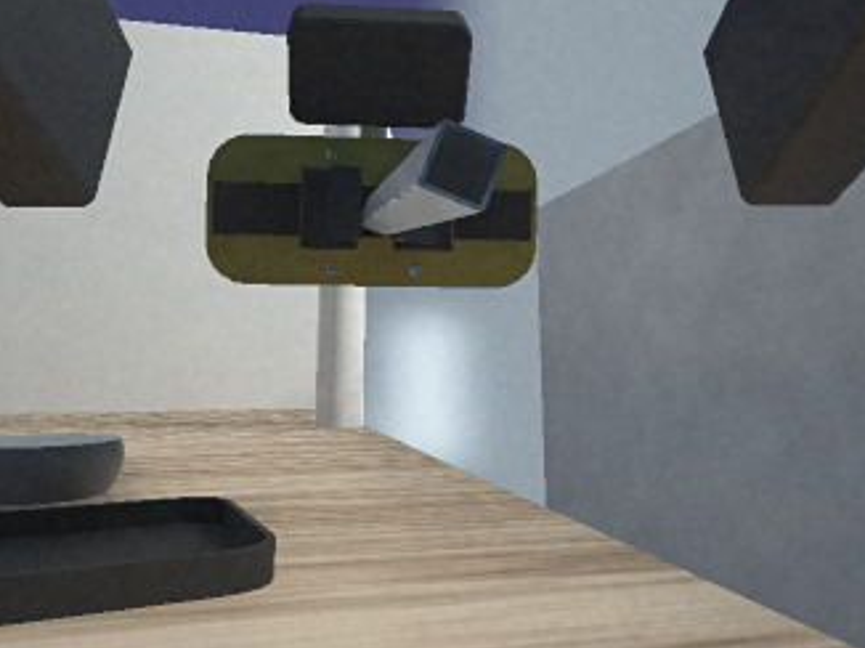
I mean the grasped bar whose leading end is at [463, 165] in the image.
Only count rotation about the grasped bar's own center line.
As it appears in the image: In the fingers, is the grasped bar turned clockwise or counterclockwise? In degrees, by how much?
21° clockwise
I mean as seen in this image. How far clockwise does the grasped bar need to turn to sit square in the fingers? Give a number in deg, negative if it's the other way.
-21
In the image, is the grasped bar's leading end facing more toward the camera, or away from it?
toward
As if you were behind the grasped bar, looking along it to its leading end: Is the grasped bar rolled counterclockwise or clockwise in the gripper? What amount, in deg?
21° counterclockwise
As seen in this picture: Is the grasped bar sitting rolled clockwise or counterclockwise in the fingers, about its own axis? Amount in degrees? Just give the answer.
21° clockwise
